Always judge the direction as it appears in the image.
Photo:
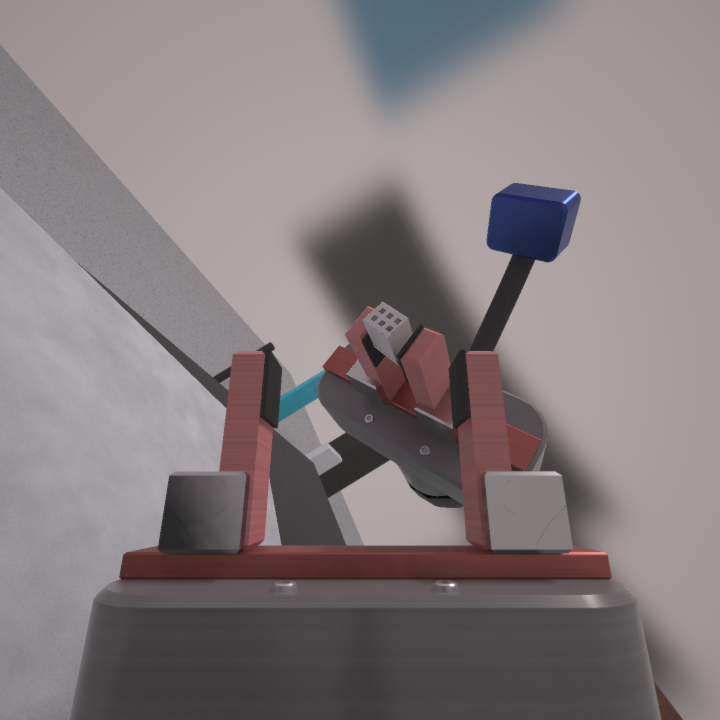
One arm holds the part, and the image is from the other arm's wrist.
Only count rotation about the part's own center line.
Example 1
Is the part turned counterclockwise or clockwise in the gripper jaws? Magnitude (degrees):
11.8 degrees clockwise
